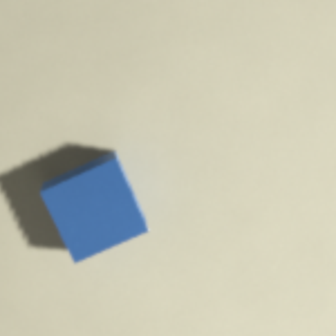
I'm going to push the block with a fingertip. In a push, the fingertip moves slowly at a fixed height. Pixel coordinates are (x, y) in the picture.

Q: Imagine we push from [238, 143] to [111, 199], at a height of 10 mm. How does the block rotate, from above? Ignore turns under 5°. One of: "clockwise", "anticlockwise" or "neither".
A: neither
